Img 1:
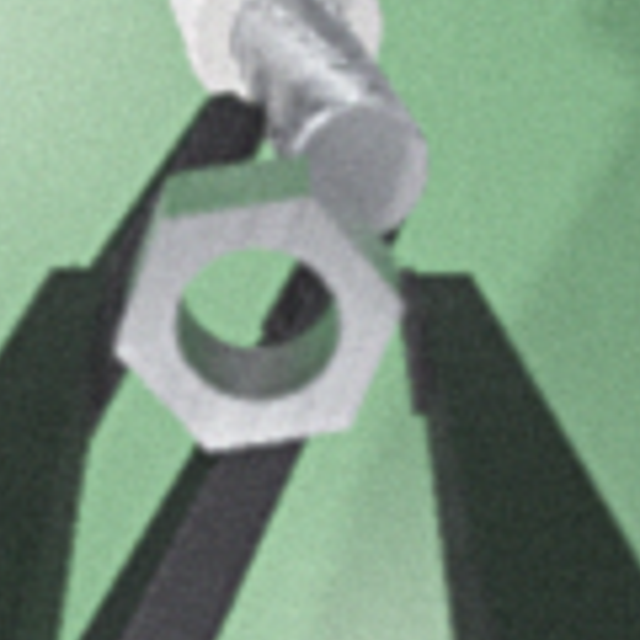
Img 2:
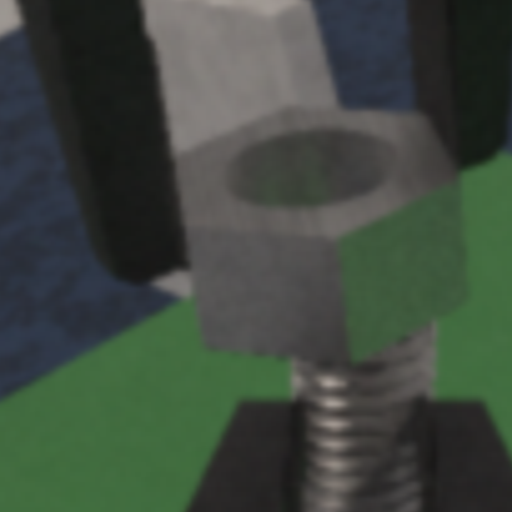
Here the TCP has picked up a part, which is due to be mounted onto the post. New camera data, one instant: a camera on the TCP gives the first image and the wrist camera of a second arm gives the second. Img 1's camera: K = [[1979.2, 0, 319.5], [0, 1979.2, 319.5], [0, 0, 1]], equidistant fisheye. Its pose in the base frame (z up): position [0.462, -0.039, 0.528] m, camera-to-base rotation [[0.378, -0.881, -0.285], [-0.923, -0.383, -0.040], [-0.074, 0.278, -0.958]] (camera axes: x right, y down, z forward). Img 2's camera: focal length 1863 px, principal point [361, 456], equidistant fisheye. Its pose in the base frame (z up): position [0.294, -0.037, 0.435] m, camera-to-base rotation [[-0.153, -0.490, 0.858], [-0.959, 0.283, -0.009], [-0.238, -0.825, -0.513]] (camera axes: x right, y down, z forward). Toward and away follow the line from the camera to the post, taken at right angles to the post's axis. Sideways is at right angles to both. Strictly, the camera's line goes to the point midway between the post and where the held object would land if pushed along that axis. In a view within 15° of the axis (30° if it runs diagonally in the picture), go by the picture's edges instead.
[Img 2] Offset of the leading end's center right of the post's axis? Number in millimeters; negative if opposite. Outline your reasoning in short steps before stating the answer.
Leading end at [325, 290], post at [366, 247]
Gap along the axis ≈ 1.6 mm
Pushed straight on, it lands at [324, 309]
Its miss has a component of 40.4 px left
Scale that way ≈ 13.08 px/mm
Offset = 40.4 / 13.08 = 3.1 mm
Answer: -3.1

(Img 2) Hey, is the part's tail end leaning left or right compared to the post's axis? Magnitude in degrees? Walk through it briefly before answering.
Leading end at [325, 290]
10 mm back along its center line: [310, 169]
If it were straight, that would be at [327, 165]
The difference has a component of 16.5 px left
At about 14.11 px/mm, that's 16.5 / 14.11 = 1.2 mm
Its tail end leans asin(1.2 / 10) = 7° that way, so its leading end points right
Answer: left, 7 degrees

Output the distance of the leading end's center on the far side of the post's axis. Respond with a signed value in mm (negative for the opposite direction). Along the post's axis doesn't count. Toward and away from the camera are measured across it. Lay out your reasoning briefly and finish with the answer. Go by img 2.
Img 2: leading end at [325, 290], post at [366, 247]
Img 1: leading end at [259, 275], post at [360, 172]
Let g be the gap along the axis, d the offset away from img 2's camera, and s the offset to the right in img 2
s ≈ -3.1 mm
In img 2 it looks -3.3 mm out along the axis: 0.91 g + 0.42 d = -3.3
In img 1 it looks -11.0 mm across the axis (right is positive): 0.85 d + 0.52 s = -11.0
Solving: g = 1.5 mm, d = -11.0 mm
Answer: -11.0

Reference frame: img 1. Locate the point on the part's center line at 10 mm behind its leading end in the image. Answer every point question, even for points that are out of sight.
[258, 325]

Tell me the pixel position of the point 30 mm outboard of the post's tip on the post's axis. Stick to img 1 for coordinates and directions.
[439, 321]

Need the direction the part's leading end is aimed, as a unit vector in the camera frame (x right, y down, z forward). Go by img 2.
[0.09, 0.81, 0.58]

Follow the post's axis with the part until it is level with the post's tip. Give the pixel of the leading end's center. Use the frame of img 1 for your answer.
[256, 268]
